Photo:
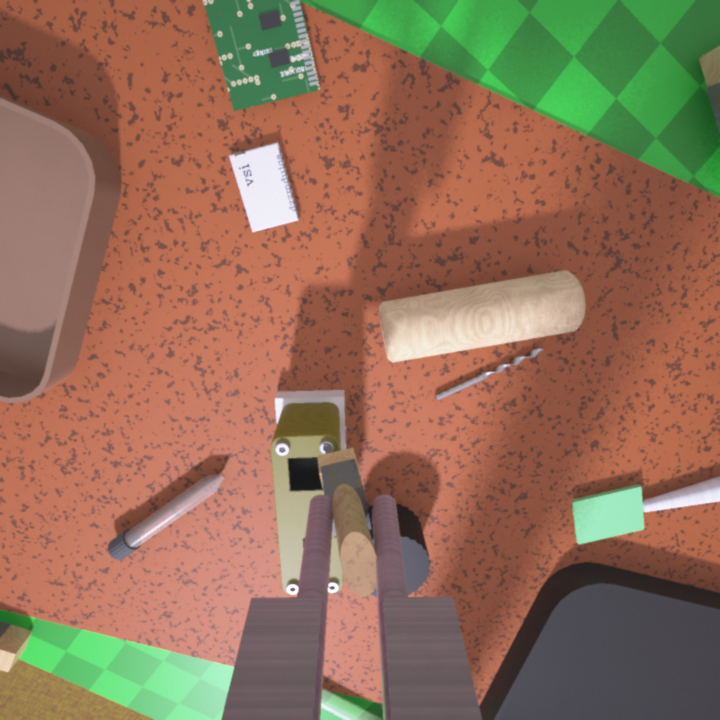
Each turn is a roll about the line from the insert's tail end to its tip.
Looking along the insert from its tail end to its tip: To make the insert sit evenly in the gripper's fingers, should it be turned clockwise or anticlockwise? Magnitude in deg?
11° clockwise
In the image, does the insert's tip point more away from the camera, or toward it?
Away
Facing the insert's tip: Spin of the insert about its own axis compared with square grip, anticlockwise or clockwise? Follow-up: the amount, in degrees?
11° clockwise
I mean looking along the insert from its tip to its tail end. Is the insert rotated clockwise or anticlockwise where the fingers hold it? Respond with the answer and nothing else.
Clockwise
